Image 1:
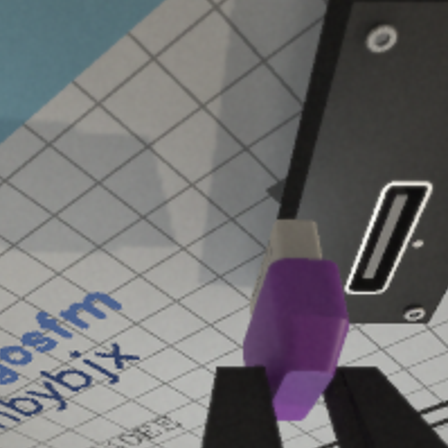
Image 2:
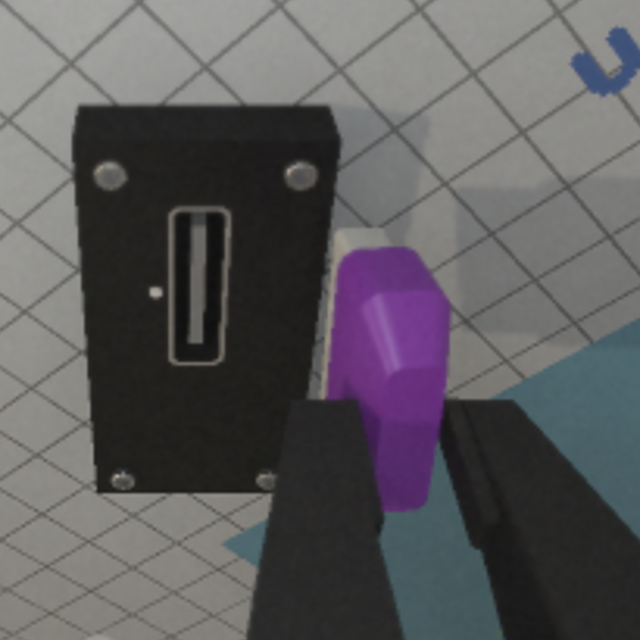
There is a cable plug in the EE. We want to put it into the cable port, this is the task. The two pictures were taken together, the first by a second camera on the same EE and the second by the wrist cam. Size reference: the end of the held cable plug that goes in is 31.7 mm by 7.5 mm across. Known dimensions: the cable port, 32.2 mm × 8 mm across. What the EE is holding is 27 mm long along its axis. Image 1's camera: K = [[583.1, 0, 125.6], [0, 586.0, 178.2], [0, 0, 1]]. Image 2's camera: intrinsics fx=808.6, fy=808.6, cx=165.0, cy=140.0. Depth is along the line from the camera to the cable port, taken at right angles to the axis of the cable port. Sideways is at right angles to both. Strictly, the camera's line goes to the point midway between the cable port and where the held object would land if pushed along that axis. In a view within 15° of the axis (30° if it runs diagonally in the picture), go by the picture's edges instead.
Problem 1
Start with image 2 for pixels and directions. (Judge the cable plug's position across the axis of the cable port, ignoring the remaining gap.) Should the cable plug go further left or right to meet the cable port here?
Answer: left
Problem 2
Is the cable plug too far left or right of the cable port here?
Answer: right
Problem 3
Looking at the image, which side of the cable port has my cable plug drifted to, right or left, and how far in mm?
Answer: Right, 23.1 mm
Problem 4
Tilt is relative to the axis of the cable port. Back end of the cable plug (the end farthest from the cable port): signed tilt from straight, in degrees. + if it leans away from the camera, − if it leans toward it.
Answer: -8.0°
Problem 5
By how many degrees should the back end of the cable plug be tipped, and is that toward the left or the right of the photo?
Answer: 5.0°, toward the left.
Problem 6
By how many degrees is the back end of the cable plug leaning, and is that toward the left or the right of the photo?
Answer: 5.0°, toward the right.
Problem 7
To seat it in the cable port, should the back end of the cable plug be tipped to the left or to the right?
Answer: left
